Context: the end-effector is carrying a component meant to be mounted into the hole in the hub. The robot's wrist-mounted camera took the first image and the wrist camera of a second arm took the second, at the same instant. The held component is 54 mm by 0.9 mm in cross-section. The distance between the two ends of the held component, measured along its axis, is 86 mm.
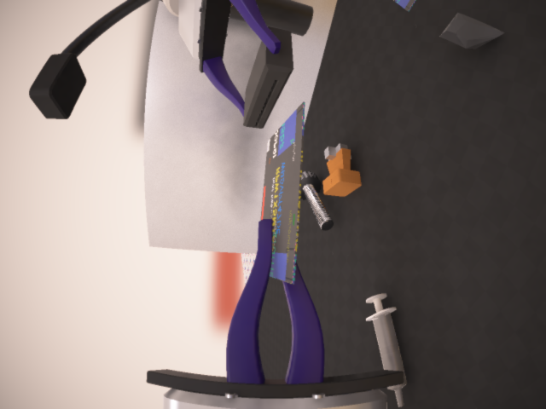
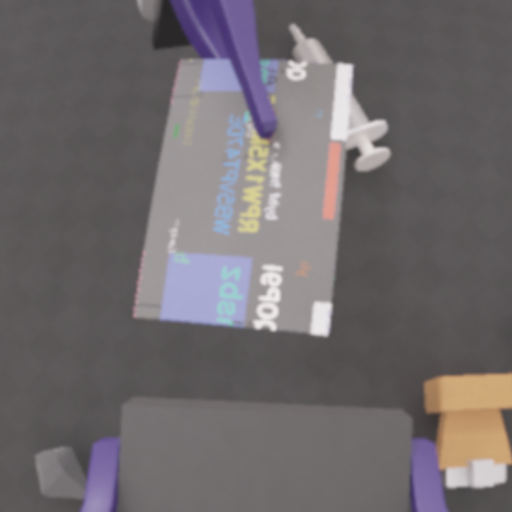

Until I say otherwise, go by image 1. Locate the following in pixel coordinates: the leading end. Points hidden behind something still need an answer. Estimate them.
(283, 124)
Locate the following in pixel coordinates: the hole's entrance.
(265, 106)
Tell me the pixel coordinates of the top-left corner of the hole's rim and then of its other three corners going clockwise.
(275, 81), (277, 82), (257, 125), (255, 125)
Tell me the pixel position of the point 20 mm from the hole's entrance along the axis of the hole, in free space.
(264, 131)
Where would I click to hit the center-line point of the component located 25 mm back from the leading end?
(280, 163)
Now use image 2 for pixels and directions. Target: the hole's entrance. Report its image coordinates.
(278, 405)
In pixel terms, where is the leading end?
(228, 325)
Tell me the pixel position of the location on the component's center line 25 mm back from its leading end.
(239, 238)
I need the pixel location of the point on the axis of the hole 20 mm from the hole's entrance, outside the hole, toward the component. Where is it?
(282, 327)
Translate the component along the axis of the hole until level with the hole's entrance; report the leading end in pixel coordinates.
(223, 404)
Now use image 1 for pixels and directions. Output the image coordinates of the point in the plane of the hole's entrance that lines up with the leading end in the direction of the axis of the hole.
(283, 95)
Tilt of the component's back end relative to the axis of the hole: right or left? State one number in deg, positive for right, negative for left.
-4.5
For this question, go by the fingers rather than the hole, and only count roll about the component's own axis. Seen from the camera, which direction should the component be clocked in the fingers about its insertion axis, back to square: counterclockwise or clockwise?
counterclockwise
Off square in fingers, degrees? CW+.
+20.6°
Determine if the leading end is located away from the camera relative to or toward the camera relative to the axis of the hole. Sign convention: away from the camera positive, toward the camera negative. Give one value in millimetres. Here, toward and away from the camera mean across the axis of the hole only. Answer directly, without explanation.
-12
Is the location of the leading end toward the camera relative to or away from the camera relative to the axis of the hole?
Toward
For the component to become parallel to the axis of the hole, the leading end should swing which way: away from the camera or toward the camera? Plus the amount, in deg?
2.8° away
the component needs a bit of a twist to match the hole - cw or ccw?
ccw
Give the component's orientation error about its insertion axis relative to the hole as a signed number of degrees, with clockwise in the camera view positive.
4.4°
